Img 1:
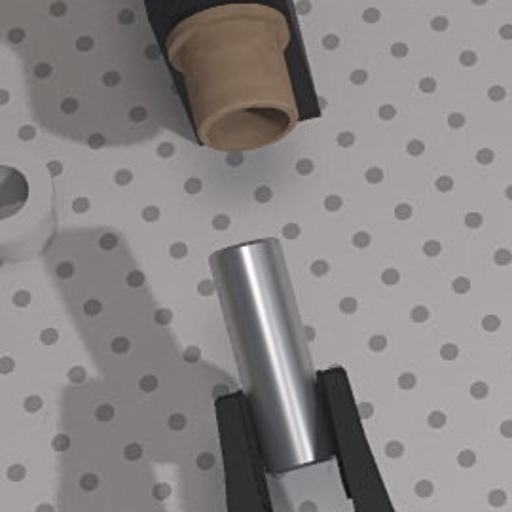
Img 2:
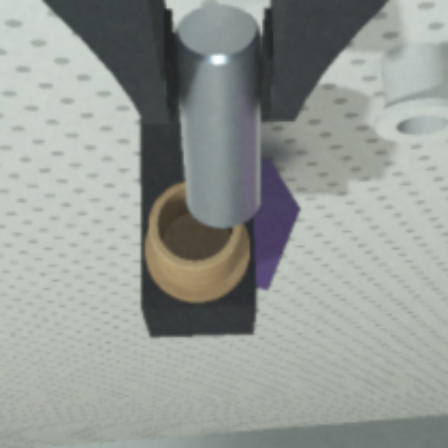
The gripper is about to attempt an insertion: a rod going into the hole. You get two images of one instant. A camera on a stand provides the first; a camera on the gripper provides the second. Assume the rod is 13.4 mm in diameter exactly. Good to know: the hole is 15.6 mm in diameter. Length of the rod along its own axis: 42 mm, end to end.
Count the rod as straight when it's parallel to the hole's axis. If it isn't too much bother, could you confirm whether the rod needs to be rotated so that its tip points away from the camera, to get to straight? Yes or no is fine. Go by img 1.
Yes

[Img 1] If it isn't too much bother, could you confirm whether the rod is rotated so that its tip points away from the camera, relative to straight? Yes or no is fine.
No

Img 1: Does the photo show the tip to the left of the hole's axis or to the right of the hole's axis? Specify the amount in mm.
left, 5.9 mm

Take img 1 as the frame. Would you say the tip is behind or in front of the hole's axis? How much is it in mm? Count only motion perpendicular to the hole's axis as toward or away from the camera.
in front, 3.2 mm

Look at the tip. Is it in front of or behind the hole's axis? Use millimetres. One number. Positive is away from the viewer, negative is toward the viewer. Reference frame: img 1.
-3.2

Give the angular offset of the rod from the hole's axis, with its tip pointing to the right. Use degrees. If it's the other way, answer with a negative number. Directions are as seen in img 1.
-1.8

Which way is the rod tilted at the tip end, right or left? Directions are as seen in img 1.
Left

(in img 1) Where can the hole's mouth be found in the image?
(248, 127)

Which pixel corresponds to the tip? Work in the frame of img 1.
(242, 245)

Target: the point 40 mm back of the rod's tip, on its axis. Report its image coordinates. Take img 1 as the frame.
(299, 457)

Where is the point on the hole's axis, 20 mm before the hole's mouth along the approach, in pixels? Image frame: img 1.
(271, 222)

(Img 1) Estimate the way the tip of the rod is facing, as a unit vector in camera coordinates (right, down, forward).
[-0.26, -0.97, 0.01]

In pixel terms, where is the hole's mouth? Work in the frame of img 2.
(195, 223)

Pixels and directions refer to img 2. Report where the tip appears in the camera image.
(223, 200)

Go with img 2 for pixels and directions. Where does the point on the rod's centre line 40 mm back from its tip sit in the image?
(217, 39)

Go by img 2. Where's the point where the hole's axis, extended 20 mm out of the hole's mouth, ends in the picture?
(192, 192)

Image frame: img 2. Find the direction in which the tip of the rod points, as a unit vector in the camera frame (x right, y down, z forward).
[0.03, 0.69, 0.72]

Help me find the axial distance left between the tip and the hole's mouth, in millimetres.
24.9 mm

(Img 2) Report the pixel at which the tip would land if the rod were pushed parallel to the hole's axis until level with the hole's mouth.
(223, 239)

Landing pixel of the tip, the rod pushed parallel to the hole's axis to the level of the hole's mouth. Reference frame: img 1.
(215, 126)
